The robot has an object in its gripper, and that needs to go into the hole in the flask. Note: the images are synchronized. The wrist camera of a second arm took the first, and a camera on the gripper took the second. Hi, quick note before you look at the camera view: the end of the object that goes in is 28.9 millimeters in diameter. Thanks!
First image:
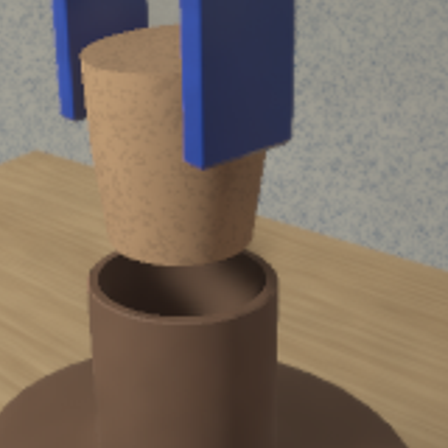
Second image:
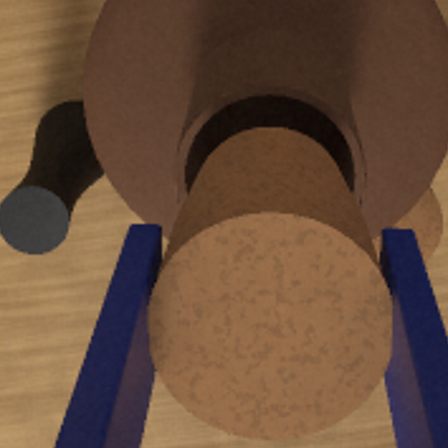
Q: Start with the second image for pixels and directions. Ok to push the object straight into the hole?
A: Yes. It's lined up and straight, so push it straight in.
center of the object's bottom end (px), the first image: (178, 234)
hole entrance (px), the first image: (179, 276)
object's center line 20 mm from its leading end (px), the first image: (176, 129)
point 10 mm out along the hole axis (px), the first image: (178, 227)
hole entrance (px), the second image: (269, 176)
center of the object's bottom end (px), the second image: (269, 199)
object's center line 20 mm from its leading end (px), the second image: (270, 265)
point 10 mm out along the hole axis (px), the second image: (269, 203)
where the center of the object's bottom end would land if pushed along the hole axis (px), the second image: (269, 176)
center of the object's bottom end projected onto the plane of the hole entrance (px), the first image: (180, 276)
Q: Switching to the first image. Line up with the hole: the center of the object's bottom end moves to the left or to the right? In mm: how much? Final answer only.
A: left, 0.1 mm
